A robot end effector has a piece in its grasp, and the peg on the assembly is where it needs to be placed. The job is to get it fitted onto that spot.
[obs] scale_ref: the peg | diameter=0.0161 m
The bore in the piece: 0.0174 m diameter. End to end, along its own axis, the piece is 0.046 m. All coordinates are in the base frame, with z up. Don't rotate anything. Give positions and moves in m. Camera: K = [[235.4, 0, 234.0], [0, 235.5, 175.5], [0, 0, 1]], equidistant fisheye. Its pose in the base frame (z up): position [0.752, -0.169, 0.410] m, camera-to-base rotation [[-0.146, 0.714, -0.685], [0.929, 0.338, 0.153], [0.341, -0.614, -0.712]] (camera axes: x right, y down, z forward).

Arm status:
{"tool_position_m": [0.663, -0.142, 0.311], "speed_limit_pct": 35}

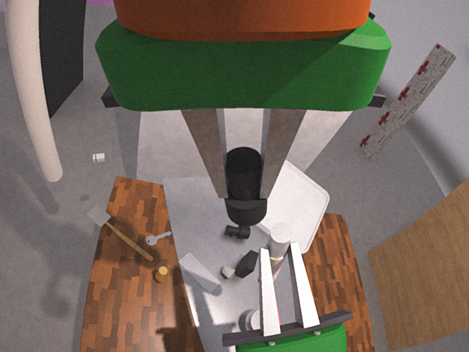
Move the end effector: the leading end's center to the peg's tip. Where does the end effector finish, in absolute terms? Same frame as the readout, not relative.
[0.668, -0.112, 0.304]
